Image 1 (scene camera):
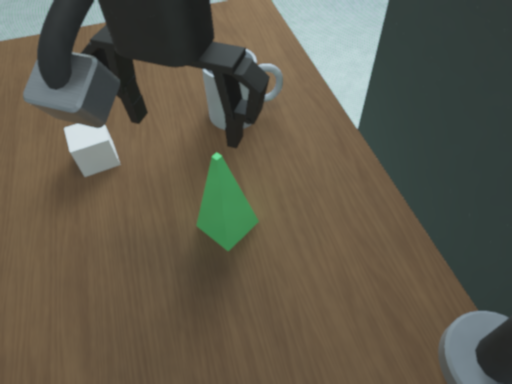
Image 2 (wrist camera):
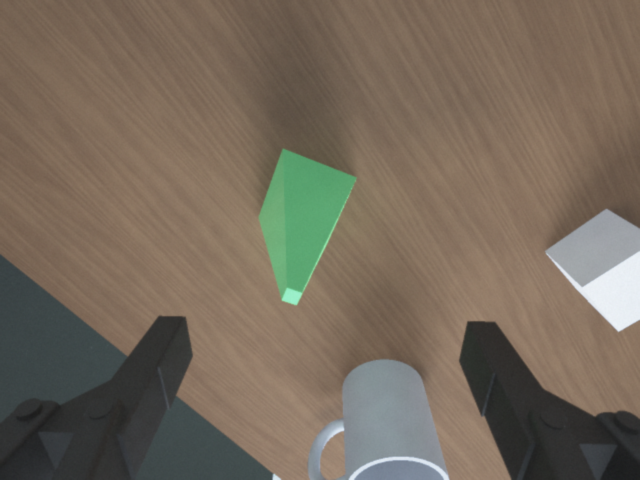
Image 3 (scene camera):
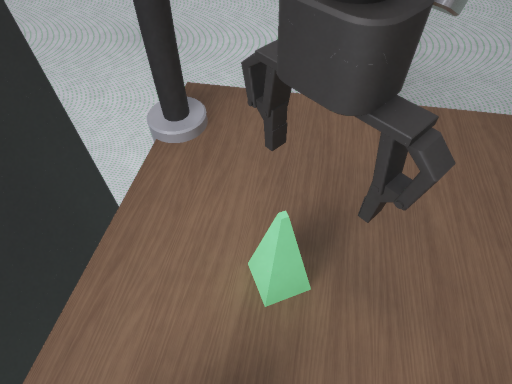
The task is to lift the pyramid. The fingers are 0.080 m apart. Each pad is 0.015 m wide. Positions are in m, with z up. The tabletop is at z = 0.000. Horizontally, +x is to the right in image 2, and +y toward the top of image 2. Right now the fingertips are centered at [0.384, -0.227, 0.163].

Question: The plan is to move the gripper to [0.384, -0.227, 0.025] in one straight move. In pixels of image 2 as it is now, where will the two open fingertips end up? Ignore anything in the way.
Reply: [261, 184] and [393, 186]

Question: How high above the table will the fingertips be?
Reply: 0.025 m

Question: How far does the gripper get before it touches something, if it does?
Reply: About 0.121 m
